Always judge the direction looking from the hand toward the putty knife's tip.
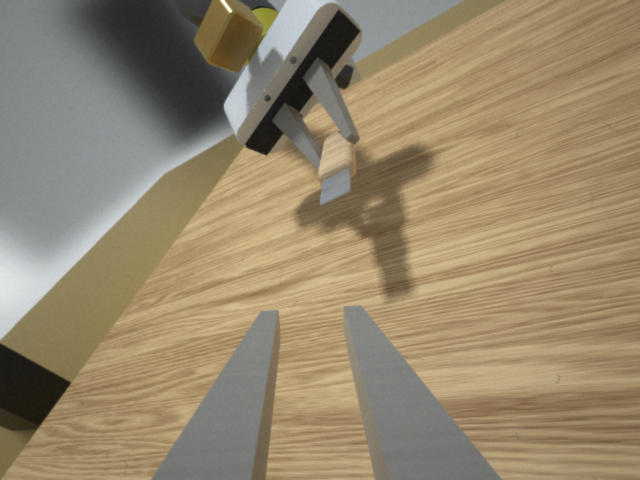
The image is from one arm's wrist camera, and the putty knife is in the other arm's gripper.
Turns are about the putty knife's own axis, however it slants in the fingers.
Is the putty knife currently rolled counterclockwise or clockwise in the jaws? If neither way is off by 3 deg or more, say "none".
counterclockwise
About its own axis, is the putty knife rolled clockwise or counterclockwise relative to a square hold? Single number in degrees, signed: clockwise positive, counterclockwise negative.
-21.0
